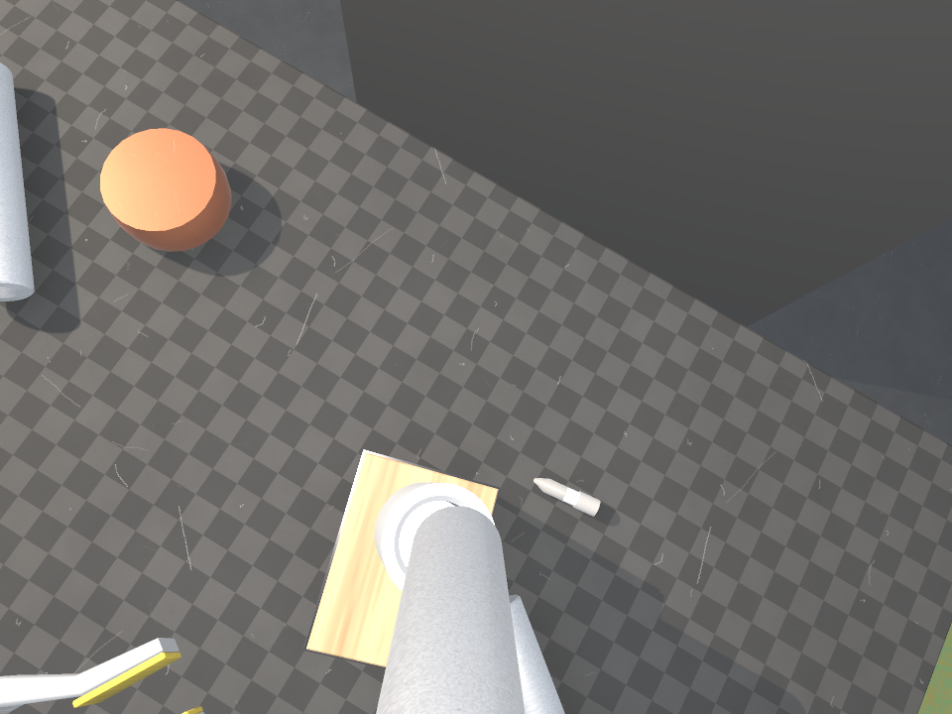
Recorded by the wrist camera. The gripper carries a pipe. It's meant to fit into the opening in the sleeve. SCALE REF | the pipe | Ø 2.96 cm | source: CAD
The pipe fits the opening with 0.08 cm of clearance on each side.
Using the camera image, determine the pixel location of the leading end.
(457, 549)
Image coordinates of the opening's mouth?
(440, 542)
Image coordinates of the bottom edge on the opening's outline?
(439, 584)
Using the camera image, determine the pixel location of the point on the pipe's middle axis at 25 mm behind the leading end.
(455, 583)
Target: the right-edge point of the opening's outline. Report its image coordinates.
(480, 541)
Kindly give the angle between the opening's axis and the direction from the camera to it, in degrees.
10.5°
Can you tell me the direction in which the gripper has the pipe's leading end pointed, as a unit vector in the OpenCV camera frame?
[-0.01, -0.11, 0.99]
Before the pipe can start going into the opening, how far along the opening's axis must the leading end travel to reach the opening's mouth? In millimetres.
Hard to tell from nearly end-on: probably 18 to 45 mm. A look from the side would settle it.
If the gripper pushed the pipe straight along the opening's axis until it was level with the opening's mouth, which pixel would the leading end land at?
(440, 539)
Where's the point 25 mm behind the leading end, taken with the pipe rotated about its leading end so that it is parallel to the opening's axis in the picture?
(472, 558)
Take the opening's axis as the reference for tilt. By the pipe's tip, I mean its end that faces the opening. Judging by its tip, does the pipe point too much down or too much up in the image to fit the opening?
up
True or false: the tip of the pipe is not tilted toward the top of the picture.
False
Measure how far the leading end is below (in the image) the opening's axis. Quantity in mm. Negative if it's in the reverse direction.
-1.2
